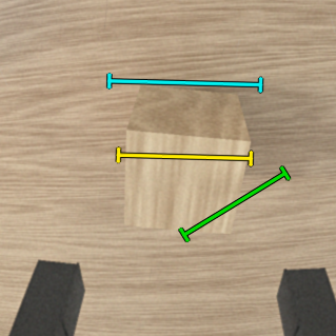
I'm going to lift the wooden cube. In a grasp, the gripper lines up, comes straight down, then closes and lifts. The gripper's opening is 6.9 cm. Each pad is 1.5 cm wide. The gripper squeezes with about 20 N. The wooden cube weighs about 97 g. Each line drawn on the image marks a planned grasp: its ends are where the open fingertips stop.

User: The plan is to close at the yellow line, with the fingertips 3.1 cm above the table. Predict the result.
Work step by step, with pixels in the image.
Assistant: Open fingertips: [118, 155] and [250, 158]
Way in: clear.
The fingers overlap it by 2.4 cm from their tips.
Width at the pads: 5.5 cm
Once gripped, the pads press on it about 5° from head-on.
Weight: about 97 g
Center of mass: [183, 156], 0.2 cm horizontally from the middle of where it's gripped
The pads can hold that.
Answer: It's held firmly, and lifts cleanly.
